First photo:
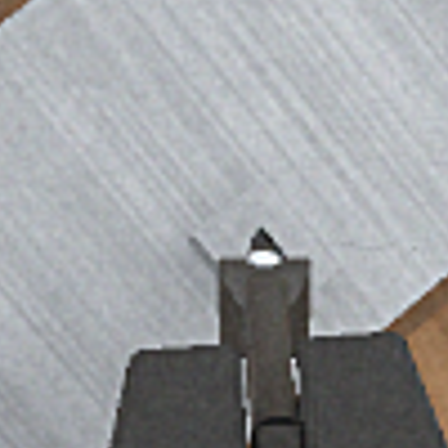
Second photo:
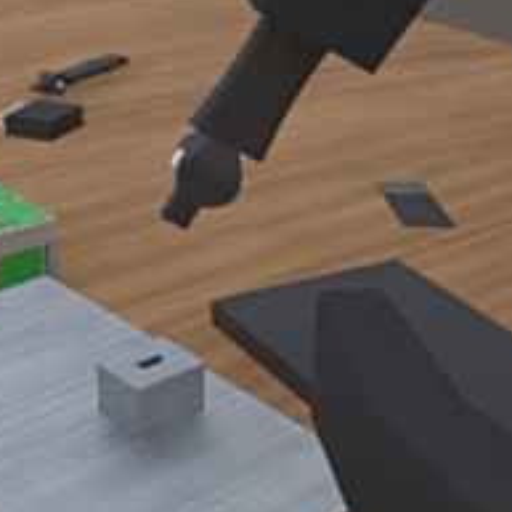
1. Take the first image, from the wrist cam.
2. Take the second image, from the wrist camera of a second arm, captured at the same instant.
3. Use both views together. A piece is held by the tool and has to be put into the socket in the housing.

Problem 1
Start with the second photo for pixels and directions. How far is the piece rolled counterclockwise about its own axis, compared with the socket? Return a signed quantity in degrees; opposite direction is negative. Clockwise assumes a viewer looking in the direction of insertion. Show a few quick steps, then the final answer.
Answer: Across its tip, its midline runs from (159, 214) to (188, 228)
Matched to the socket, that would run from (163, 221) to (185, 222)
So it's rolled about 38° clockwise
Answer: -38
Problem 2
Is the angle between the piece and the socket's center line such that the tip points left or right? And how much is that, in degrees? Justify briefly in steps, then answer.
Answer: Tip at (174, 221)
30 mm back along its center line: (273, 66)
If it were straight, that would be at (174, 36)
The difference has a component of 98.7 px right
At about 6.77 px/mm, that's 98.7 / 6.77 = 14.6 mm
Its back end leans asin(14.6 / 30) = 29° that way, so its tip points left
Answer: 29° left
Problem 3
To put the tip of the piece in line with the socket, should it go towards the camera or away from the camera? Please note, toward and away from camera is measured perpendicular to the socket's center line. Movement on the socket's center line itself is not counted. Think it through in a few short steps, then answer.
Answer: Tip at (174, 221), socket at (150, 362)
Gap along the axis ≈ 28.1 mm
Pushed straight in, it lands at (173, 375)
Its miss has a component of 12.7 px towards the camera
Scale that way ≈ 2.91 px/mm
Offset = 12.7 / 2.91 = 4.4 mm
Answer: away
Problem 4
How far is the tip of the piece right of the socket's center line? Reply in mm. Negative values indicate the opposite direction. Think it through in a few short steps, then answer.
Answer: Tip at (174, 221), socket at (150, 362)
Gap along the axis ≈ 28.1 mm
Pushed straight in, it lands at (173, 375)
Its miss has a component of 23.0 px right
Scale that way ≈ 5.8 px/mm
Offset = 23.0 / 5.8 = 4.0 mm
Answer: 4.0
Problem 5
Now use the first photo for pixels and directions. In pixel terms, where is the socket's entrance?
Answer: (268, 250)
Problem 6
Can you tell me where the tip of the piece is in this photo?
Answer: (260, 264)
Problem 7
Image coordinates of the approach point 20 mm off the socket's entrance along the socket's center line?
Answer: (290, 234)
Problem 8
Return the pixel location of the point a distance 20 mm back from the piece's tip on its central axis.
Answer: (267, 351)
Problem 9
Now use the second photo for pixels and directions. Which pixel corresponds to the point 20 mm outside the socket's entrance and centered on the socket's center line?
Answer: (149, 257)
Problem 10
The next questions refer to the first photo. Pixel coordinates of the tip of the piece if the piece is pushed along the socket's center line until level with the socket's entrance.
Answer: (233, 282)
